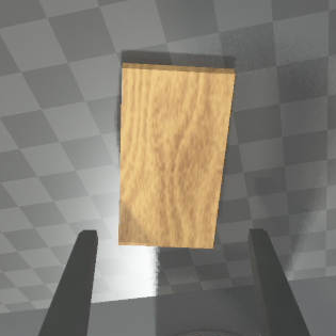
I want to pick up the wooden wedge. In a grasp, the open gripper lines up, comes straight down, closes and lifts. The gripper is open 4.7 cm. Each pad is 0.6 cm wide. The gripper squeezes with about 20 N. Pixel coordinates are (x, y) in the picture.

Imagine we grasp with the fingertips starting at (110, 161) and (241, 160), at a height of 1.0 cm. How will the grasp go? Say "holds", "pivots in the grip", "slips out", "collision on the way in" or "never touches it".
holds
